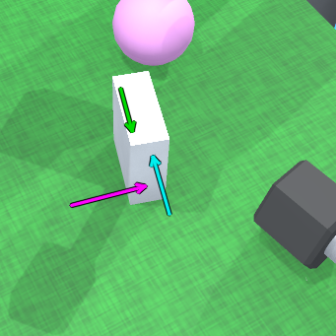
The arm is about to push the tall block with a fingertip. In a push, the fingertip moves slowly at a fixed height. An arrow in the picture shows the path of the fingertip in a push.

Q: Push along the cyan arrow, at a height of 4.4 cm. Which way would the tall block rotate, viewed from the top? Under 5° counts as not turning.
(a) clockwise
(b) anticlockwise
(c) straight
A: c
